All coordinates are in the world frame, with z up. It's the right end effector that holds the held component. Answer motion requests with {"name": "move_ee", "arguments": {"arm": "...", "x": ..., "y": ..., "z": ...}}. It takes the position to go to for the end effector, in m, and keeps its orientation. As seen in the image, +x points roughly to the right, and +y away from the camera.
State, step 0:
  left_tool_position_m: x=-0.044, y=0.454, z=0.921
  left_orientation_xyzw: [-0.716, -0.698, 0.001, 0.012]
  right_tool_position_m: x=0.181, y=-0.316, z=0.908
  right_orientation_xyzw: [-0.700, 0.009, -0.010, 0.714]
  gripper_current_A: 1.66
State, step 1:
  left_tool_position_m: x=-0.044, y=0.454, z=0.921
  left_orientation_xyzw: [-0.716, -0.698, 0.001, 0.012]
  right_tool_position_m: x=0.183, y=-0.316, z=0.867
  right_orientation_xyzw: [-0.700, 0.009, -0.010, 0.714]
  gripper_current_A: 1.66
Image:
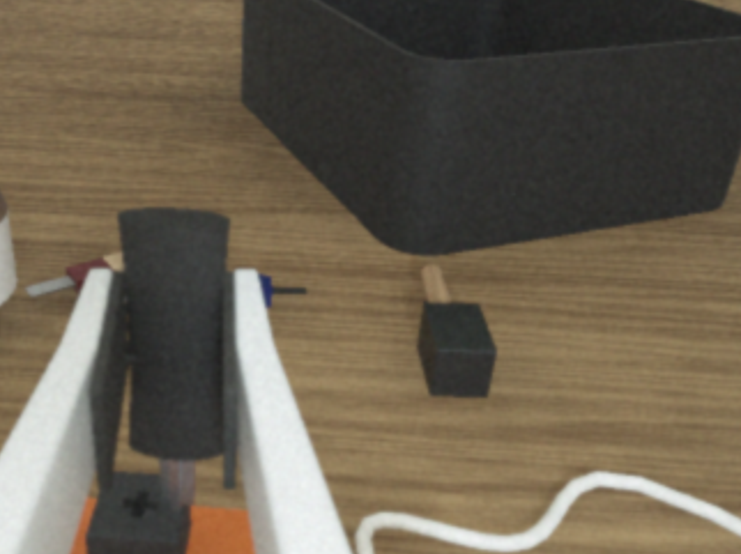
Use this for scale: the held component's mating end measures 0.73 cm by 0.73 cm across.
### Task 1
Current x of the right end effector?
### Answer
0.183
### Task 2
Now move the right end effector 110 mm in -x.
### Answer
{"name": "move_ee", "arguments": {"arm": "right", "x": 0.073, "y": -0.316, "z": 0.867}}
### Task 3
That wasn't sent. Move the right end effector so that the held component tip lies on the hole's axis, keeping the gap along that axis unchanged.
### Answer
{"name": "move_ee", "arguments": {"arm": "right", "x": 0.175, "y": -0.316, "z": 0.867}}
